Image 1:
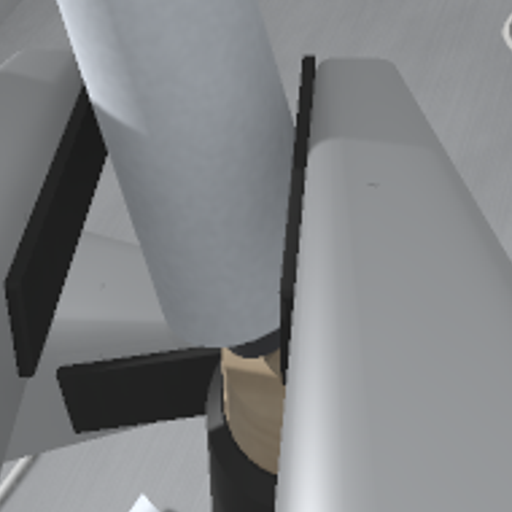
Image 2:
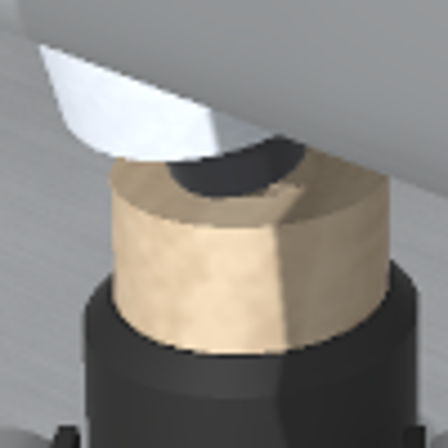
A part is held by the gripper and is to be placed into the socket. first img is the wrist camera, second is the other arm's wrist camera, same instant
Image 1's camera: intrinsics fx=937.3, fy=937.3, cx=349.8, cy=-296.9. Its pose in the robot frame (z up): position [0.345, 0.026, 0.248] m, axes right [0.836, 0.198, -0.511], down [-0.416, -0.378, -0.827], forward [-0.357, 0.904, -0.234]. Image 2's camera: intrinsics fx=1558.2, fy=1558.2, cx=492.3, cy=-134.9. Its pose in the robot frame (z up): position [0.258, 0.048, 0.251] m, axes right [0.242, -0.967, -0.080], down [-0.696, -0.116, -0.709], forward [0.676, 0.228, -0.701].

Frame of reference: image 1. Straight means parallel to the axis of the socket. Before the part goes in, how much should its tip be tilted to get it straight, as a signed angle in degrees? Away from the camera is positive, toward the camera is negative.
+10°
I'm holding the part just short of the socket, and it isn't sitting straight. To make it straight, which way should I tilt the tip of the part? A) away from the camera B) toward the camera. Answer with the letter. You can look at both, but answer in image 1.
A
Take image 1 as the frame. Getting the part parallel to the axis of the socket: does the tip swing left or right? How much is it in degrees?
14 deg left
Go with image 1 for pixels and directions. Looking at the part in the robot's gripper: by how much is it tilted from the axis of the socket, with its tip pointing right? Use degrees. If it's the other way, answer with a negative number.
14
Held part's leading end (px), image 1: (262, 323)
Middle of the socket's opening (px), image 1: (303, 339)
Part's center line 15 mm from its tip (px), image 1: (211, 159)
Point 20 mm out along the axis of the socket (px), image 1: (302, 145)
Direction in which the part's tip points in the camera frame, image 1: [0.24, 0.95, 0.19]
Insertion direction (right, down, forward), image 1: [-0.01, 0.94, 0.35]
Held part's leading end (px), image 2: (241, 153)
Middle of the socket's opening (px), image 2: (251, 165)
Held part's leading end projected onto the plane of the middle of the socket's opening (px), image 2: (242, 195)
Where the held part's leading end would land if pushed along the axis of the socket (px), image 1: (263, 341)
